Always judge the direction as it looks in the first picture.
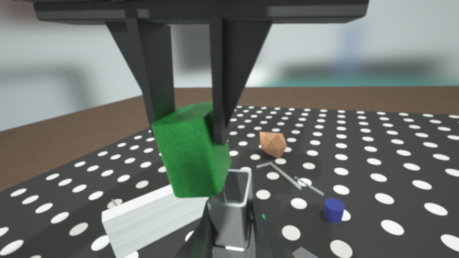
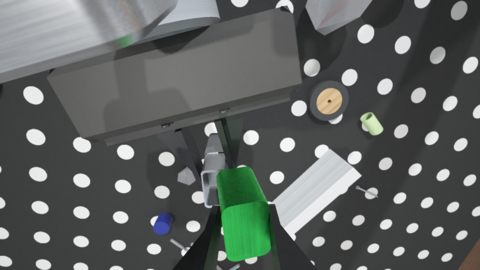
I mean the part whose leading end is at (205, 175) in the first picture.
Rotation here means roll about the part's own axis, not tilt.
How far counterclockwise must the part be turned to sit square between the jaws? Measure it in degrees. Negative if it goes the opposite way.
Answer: -2
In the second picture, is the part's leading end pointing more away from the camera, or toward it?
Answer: Away
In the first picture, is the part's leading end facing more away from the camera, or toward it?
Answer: Away
